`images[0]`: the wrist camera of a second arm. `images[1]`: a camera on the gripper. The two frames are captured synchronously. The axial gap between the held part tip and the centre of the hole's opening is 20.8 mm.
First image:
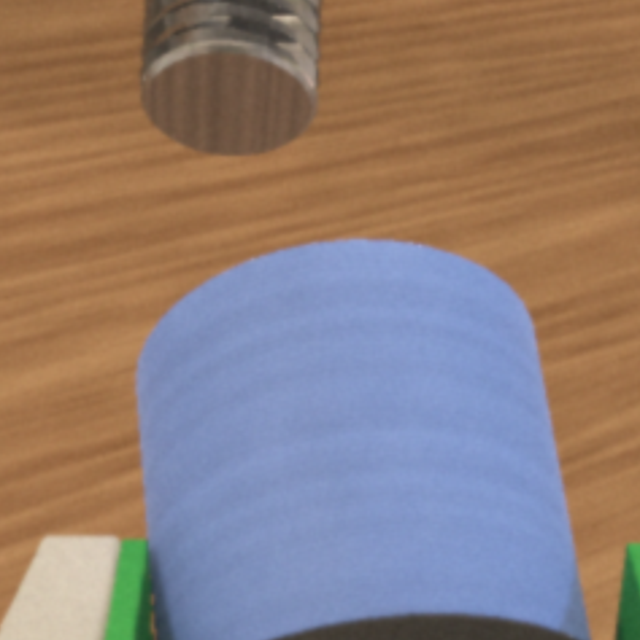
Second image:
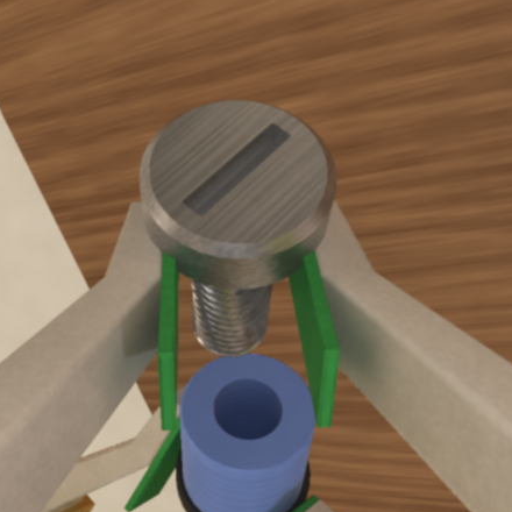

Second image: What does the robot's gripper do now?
Tilt the held part's rear end 10° away from the camera, pivoting on its tip. Move the held part 4 mm right and 3 mm toward the camera. Then slide it straight in.
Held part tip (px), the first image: (228, 106)
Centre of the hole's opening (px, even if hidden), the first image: (335, 366)
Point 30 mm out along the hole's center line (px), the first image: (288, 2)
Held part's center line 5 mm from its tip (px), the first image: (231, 42)
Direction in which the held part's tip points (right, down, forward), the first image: [-0.03, 0.96, -0.29]
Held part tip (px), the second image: (229, 325)
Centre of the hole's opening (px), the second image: (247, 408)
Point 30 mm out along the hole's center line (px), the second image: (256, 305)
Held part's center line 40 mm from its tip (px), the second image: (237, 173)
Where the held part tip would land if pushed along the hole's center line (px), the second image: (227, 393)
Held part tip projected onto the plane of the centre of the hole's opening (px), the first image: (256, 368)

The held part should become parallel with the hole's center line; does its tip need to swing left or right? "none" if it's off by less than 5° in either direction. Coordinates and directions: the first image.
Right

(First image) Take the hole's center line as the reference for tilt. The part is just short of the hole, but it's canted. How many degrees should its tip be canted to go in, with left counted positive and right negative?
-8°
